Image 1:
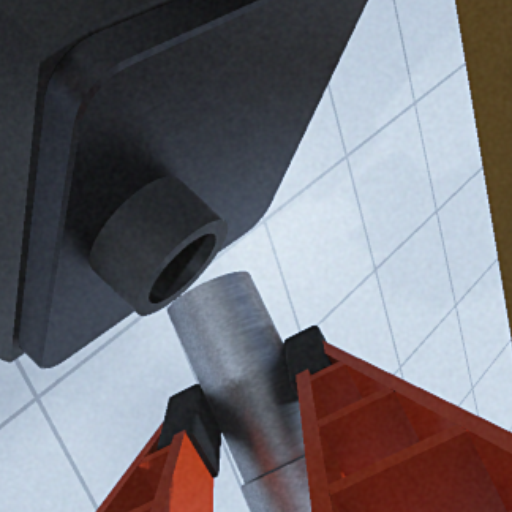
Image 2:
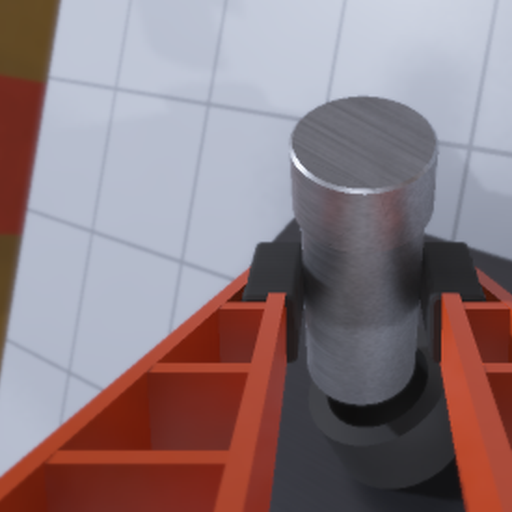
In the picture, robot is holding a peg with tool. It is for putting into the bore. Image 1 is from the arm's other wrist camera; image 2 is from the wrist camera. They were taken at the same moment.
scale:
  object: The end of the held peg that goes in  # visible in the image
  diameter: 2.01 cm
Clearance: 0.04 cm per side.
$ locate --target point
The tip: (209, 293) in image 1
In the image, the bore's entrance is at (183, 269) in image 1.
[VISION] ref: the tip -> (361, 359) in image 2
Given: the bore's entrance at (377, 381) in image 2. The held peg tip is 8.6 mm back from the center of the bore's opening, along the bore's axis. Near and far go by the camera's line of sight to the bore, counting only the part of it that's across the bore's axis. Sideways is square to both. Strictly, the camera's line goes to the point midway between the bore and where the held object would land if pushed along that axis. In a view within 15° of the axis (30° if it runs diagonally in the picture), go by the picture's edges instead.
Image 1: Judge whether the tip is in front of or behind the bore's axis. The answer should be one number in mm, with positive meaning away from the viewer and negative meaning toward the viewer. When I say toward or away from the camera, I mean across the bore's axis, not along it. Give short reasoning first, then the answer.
Image 1: tip at (209, 293), bore at (183, 269)
Image 2: tip at (361, 359), bore at (377, 381)
Let g be the gap along the axis, d the offset away from image 1's camera, and s the offset downward in image 1
s ≈ 0.0 mm
In image 1 it looks 7.9 mm out along the axis: 0.96 g + 0.29 d = 7.9
In image 2 it looks 4.9 mm out along the axis: 0.67 g + 0.66 d - 0.33 s = 4.9
Solving: g = 8.6 mm, d = -1.3 mm
So: -1.3

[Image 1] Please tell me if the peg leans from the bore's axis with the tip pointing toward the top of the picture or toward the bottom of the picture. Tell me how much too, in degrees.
21° up

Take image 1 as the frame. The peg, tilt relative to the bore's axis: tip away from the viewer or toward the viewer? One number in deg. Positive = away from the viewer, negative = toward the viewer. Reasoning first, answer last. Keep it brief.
If it were straight, the peg would be seen about 75° from end-on
It's seen about 75° from end-on
Its rear end leans 75 - 75 = 0°
So: 0

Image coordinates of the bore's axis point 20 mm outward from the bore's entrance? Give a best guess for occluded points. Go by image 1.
(246, 329)

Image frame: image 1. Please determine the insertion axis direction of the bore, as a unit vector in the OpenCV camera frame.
[-0.71, -0.67, 0.21]

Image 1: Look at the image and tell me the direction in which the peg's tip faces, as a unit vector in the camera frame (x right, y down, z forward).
[-0.42, -0.88, 0.21]

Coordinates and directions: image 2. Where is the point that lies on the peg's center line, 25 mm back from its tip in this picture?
(362, 269)

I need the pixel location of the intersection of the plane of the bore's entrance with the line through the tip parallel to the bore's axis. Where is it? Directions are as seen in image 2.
(376, 386)

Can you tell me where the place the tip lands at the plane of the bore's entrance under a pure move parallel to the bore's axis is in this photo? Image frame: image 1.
(181, 267)
